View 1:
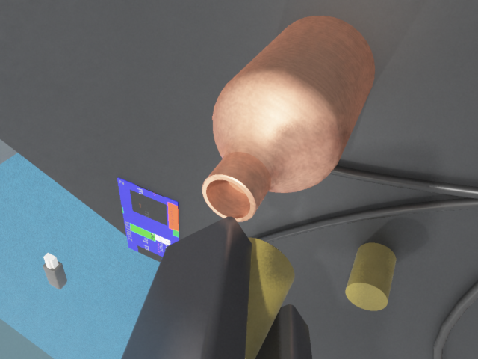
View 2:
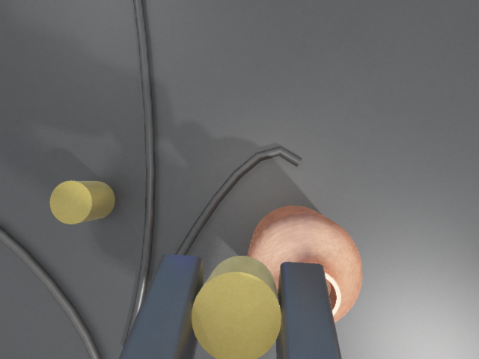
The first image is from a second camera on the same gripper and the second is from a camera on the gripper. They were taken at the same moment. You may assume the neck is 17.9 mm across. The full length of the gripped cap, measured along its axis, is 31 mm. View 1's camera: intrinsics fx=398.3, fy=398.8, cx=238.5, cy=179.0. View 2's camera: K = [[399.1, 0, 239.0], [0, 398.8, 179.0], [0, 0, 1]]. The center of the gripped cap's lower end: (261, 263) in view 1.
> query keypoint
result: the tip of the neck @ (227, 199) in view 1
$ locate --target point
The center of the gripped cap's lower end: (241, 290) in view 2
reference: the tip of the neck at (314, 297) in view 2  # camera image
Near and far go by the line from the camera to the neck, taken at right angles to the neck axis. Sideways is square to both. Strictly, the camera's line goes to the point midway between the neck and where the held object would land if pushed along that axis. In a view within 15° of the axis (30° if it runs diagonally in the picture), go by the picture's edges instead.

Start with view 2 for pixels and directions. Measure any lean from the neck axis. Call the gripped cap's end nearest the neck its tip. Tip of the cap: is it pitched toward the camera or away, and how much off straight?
Away, 3°
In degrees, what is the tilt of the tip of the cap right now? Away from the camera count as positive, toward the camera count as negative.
+3°
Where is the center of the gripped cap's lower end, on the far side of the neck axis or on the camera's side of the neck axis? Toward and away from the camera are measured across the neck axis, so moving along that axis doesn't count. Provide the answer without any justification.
camera's side
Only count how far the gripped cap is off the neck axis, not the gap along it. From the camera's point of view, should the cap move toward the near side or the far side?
Toward the far side.
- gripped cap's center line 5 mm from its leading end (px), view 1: (254, 274)
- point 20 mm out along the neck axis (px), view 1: (194, 246)
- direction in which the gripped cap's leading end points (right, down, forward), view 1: [0.47, -0.58, 0.67]
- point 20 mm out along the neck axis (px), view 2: (322, 317)
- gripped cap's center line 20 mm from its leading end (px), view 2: (238, 305)
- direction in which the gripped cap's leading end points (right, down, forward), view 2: [0.05, 0.06, 1.00]
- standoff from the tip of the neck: 2 mm
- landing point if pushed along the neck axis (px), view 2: (242, 288)
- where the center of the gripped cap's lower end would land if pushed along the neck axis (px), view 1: (264, 257)
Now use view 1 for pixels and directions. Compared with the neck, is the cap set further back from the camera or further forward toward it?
Further back
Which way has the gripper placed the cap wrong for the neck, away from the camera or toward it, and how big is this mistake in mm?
Away from the camera, 15 mm.
